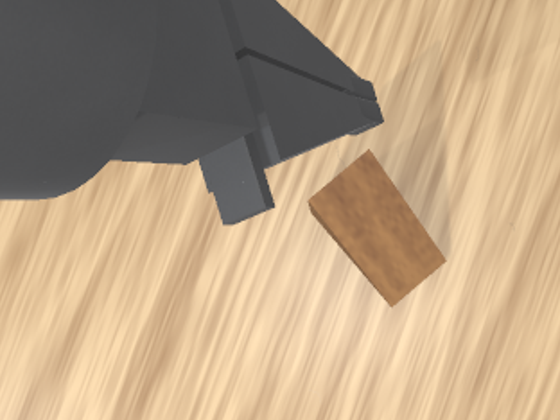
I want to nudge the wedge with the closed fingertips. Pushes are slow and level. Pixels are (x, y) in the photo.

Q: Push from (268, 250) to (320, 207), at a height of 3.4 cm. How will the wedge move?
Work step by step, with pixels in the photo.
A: In the photo, it goes mostly right.
The center of mass is at (367, 219). Projected to the push's height, it's at (369, 213).
The push's line passes above the center of mass.
Pushing right, above the center of mass, turns it clockwise.
Answer: It slides, and turns clockwise by about 15° (seen from above).
